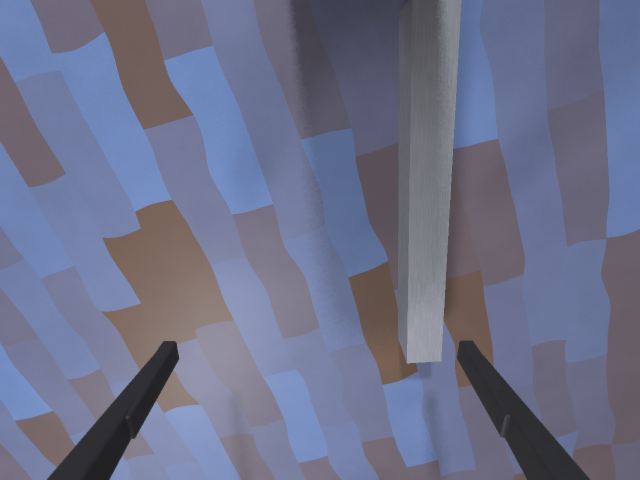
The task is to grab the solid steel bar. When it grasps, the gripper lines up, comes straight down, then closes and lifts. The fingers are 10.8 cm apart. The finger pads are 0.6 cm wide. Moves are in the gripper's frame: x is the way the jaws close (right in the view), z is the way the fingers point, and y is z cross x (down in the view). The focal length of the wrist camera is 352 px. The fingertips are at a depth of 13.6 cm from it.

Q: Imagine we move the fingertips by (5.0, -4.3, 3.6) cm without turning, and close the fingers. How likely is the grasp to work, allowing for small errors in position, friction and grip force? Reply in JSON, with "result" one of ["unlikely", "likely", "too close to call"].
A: {"result": "too close to call"}

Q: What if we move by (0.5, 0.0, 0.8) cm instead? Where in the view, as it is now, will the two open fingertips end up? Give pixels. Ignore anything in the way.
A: (197, 337) and (462, 337)

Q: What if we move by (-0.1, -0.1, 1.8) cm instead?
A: (191, 322) and (440, 322)
